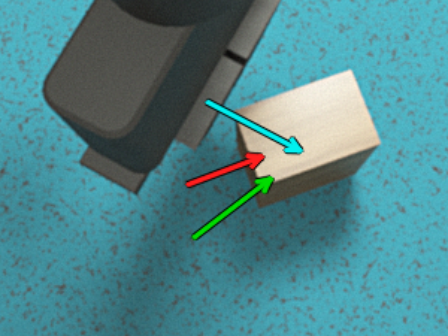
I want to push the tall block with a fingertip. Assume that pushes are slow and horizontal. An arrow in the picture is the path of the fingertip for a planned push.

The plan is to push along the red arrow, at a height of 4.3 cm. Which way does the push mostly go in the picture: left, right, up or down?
right

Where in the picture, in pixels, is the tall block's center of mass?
[300, 145]

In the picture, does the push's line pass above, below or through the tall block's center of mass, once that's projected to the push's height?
Through it

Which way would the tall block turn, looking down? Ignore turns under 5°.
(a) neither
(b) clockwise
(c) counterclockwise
a
